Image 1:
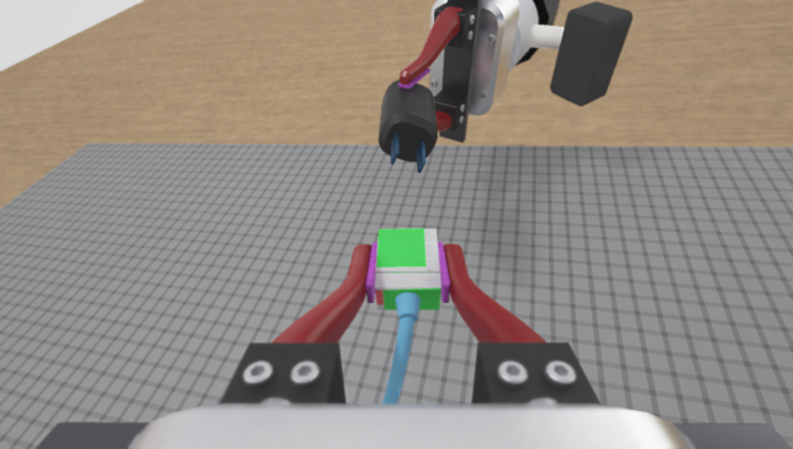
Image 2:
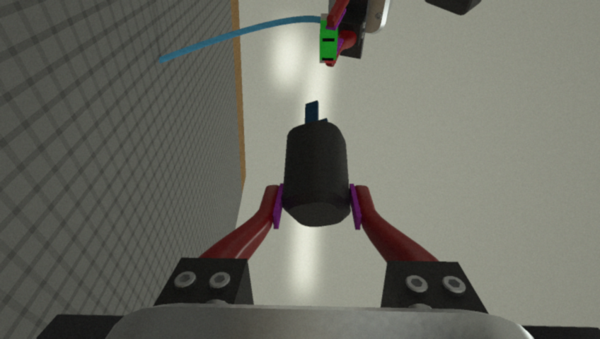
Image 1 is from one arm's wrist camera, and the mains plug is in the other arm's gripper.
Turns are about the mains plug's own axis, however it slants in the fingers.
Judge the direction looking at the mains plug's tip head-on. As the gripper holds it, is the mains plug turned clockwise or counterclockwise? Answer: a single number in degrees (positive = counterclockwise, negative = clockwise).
-22
